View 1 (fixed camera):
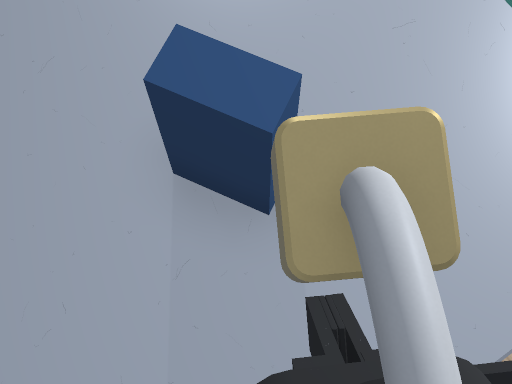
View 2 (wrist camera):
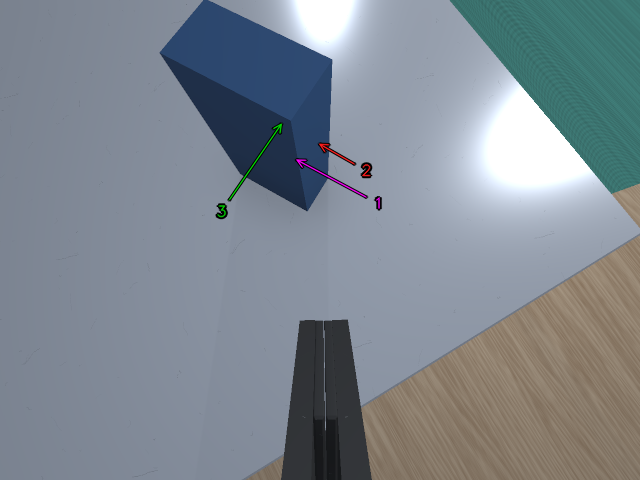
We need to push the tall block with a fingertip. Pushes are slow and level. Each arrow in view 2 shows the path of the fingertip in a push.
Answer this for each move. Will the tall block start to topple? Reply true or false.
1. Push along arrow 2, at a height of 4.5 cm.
false
